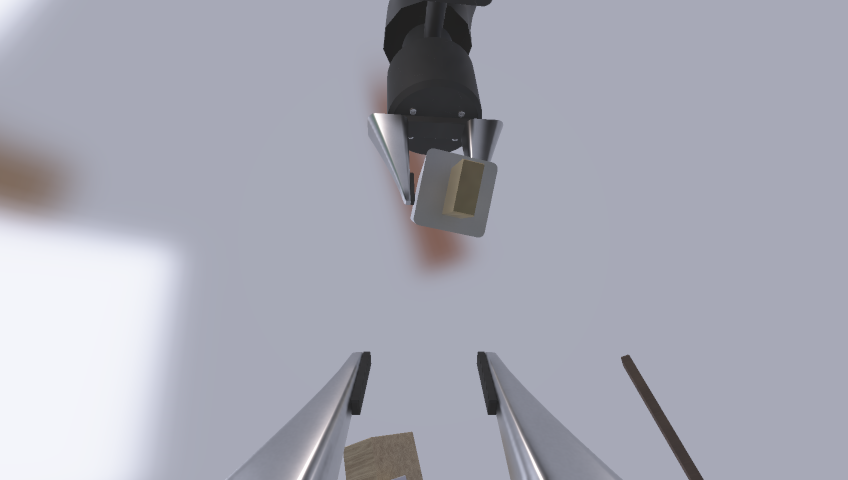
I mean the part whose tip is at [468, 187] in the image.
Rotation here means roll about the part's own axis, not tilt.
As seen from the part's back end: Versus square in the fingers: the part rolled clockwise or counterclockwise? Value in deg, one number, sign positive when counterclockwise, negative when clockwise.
11
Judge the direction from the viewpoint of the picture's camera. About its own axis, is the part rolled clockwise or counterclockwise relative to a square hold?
clockwise
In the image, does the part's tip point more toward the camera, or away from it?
toward
